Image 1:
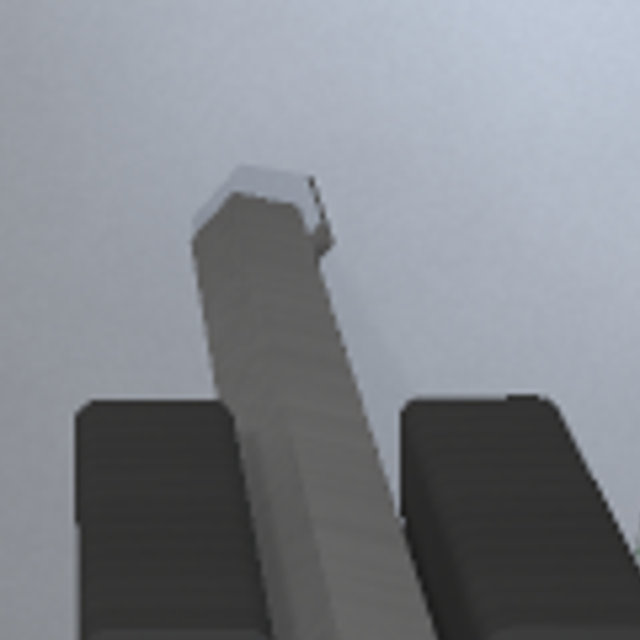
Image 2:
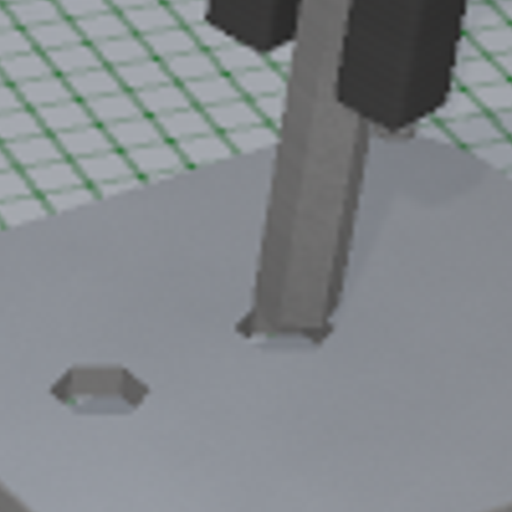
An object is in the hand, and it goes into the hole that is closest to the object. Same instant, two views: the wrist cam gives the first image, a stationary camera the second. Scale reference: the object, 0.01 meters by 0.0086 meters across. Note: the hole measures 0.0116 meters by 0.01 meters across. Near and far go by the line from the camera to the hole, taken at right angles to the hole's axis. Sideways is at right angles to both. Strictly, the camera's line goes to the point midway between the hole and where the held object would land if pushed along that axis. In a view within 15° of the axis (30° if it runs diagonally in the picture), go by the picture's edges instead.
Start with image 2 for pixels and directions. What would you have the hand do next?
Tilt the object's back end 4 degrees left and 5 degrees to the far side, pivoting on its tip. Shift the object 1.0 mm left and 1.3 mm to the far side. Then push it straight in.
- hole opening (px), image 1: [263, 232]
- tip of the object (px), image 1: [255, 253]
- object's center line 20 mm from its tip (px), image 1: [289, 397]
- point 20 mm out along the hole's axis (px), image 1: [329, 374]
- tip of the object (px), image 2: [295, 302]
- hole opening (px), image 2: [285, 328]
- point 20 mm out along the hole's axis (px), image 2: [299, 170]
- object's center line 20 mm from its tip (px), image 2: [321, 152]
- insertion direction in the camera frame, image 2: [0.00, 0.72, 0.69]
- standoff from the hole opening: 4.1 mm
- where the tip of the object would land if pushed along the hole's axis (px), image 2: [293, 334]
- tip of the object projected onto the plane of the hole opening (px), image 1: [243, 228]
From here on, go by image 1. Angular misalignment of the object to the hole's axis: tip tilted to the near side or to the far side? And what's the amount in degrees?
far side, 4 degrees
